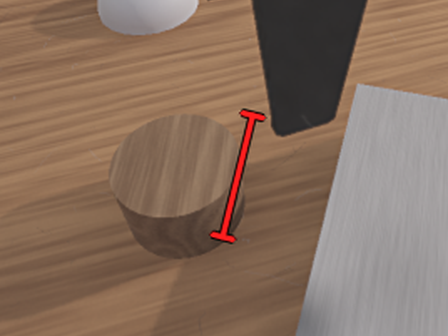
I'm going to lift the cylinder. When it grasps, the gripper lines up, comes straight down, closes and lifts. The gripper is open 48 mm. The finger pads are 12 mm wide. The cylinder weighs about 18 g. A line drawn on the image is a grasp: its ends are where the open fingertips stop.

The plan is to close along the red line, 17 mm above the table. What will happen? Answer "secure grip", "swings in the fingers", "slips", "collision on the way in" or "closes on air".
slips
